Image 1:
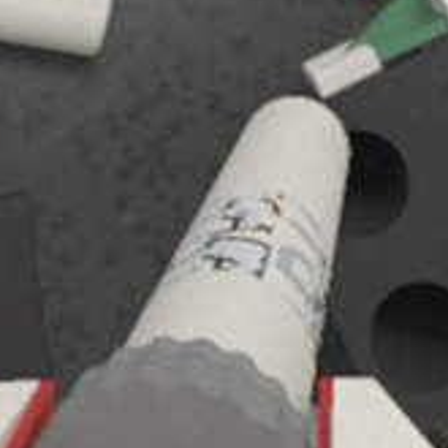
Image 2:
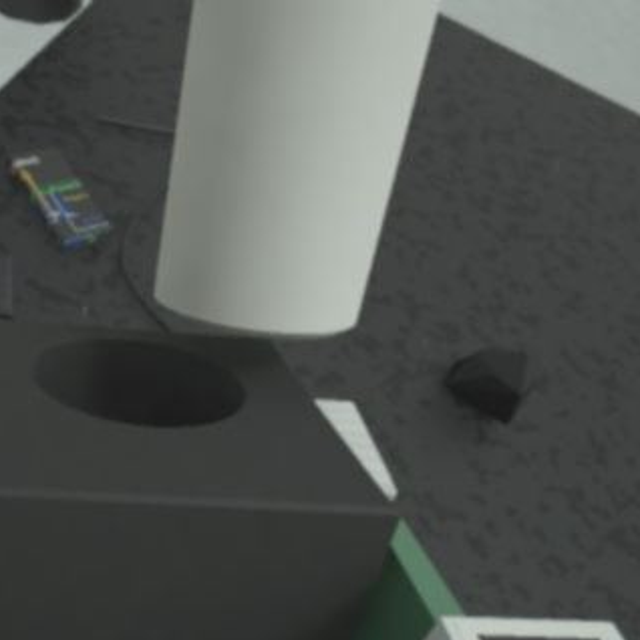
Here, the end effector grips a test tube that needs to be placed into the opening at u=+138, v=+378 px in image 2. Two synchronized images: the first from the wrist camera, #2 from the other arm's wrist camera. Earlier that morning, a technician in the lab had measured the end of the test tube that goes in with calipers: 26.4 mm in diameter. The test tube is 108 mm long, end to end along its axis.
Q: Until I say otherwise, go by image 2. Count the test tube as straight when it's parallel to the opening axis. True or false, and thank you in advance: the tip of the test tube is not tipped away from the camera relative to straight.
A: True
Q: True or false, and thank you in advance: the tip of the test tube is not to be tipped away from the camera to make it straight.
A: False
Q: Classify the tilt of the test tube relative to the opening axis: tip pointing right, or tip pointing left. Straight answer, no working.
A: Right
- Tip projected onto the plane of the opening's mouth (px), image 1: (296,141)
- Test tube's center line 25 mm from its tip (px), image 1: (279,194)
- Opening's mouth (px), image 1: (356,184)
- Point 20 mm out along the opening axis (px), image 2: (165,210)
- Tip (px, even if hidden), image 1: (295,149)
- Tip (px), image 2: (251,312)
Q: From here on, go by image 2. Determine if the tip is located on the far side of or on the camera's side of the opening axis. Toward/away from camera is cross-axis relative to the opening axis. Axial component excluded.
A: Far side
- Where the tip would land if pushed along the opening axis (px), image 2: (241,357)
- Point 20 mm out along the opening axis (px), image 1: (358,217)
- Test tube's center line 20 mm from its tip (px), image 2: (284,145)
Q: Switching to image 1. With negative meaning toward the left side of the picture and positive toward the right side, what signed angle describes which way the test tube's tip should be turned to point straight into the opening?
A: -4°
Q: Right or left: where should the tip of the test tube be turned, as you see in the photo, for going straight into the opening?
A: left
